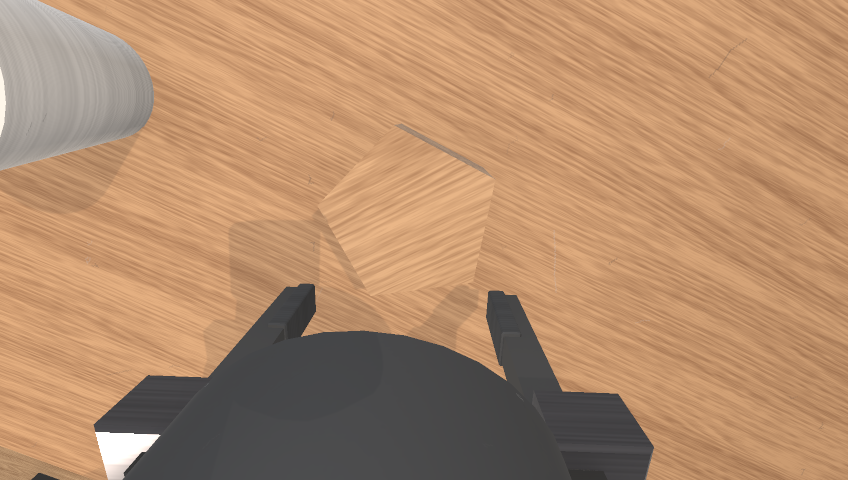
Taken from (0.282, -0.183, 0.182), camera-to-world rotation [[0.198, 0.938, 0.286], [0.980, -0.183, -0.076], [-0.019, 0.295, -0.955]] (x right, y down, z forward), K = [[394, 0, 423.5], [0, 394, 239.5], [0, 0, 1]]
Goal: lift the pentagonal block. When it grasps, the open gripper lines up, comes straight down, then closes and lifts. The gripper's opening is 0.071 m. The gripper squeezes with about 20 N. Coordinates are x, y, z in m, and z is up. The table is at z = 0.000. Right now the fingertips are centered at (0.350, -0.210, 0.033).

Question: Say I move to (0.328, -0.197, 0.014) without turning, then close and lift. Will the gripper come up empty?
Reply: No.
